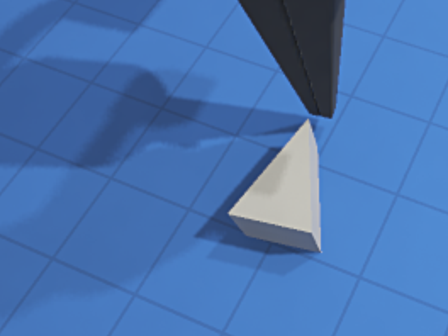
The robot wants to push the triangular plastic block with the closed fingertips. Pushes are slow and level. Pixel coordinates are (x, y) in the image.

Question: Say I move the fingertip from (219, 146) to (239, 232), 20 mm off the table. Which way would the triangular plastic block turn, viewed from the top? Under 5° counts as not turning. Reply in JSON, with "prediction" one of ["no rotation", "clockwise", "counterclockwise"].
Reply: {"prediction": "counterclockwise"}
